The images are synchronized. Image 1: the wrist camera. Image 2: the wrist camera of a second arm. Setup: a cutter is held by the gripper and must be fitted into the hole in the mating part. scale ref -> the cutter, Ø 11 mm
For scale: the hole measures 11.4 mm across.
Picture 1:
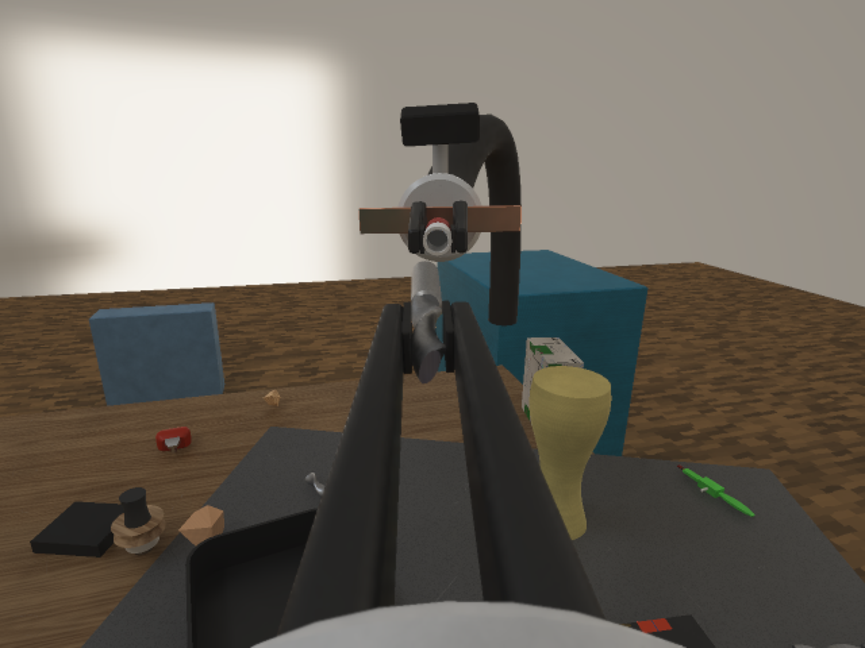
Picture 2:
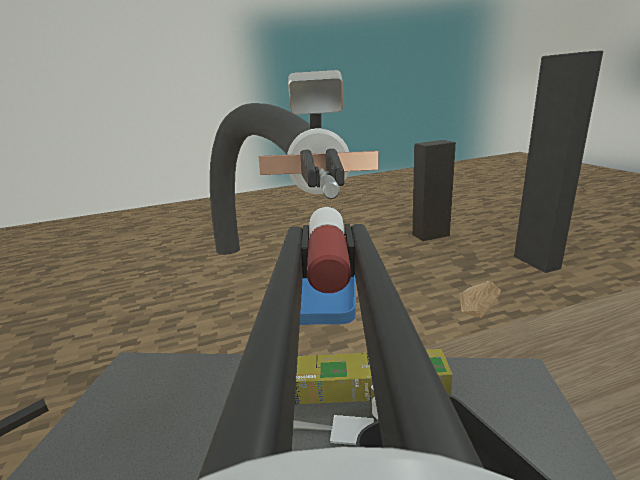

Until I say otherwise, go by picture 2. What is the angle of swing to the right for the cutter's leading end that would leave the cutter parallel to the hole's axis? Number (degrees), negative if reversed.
-3

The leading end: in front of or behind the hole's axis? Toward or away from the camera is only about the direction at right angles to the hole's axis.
Behind

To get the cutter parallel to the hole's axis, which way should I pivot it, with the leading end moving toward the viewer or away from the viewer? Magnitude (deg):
Away, 7 degrees

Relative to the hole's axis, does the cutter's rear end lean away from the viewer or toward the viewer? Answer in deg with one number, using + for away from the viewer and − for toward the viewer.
7

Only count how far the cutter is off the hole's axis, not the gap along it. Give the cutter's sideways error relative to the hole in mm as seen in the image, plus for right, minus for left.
+4 mm

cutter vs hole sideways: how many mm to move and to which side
4 mm, left

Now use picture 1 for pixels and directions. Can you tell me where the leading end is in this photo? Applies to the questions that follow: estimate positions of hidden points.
(425, 272)

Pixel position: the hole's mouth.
(437, 241)

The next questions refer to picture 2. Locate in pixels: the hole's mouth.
(326, 222)

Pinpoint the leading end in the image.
(331, 190)

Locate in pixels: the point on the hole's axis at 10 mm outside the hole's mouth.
(325, 215)

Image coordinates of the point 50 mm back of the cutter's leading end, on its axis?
(326, 179)

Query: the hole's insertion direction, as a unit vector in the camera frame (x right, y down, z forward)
[0.00, 0.41, -0.91]

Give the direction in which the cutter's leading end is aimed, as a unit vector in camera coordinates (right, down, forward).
[0.05, 0.29, -0.96]

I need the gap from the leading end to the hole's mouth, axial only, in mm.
63 mm

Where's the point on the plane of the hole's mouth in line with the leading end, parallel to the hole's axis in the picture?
(335, 230)

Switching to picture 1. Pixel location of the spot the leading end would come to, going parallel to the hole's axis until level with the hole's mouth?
(429, 248)

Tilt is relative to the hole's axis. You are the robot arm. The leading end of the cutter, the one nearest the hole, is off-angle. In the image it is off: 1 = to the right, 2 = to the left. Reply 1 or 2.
2
